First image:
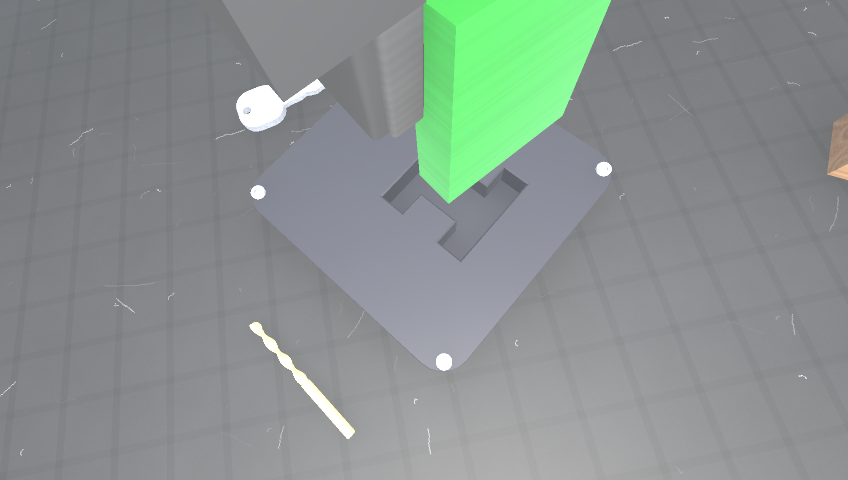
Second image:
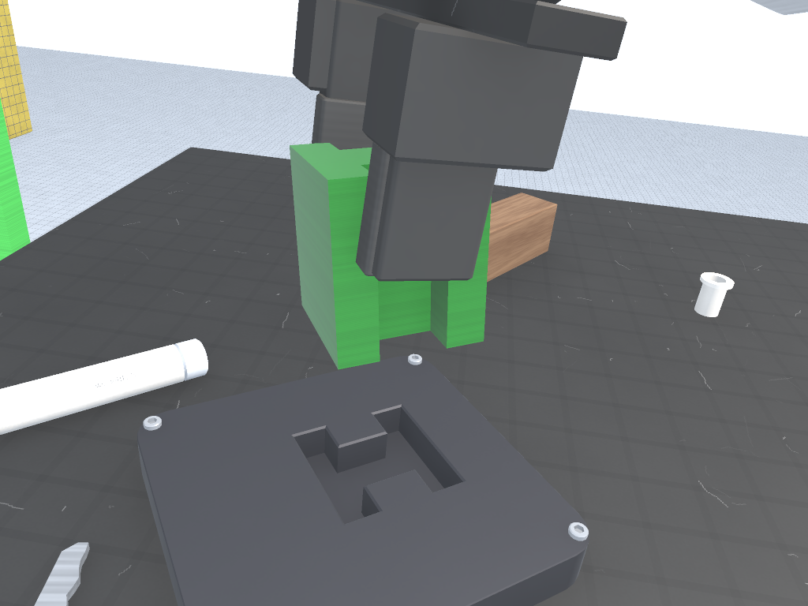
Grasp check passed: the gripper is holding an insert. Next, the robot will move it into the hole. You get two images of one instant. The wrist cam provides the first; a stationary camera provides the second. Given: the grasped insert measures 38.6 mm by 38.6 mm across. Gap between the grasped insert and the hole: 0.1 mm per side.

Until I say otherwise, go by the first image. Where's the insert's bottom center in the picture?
(455, 111)
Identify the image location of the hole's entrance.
(454, 189)
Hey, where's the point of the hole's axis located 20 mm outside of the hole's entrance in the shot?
(454, 164)
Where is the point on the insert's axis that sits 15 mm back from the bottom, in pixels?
(457, 64)
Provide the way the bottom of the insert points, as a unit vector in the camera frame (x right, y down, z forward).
[0.04, 0.40, 0.92]
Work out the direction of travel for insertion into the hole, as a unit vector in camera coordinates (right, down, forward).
[0.07, 0.30, 0.95]
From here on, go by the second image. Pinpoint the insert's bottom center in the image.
(387, 322)
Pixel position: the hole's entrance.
(376, 457)
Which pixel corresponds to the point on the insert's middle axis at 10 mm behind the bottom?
(387, 288)
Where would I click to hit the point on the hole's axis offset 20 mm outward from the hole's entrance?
(380, 405)
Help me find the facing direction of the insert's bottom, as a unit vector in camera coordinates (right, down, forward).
[0.00, 0.91, 0.42]
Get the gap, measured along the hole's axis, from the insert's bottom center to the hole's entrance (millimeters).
48.3
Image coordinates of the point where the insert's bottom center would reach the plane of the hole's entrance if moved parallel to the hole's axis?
(376, 457)
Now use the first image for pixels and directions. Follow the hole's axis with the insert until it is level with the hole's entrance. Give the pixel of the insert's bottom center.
(454, 189)
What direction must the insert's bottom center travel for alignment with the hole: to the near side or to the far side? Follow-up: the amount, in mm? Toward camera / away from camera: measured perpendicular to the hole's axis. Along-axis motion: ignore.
0.0 mm
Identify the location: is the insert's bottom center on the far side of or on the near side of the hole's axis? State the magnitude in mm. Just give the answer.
0.0 mm
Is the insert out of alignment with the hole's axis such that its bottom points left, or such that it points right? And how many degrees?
1.6° left
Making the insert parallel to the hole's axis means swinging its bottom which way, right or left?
right
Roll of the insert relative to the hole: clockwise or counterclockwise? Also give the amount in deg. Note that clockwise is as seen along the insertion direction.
8.2° clockwise
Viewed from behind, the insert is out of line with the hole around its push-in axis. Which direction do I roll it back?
Counterclockwise
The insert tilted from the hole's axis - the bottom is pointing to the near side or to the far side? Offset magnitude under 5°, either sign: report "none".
near side
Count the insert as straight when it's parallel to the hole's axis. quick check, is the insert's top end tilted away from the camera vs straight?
yes
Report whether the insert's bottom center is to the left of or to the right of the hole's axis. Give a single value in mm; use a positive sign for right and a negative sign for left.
0.0
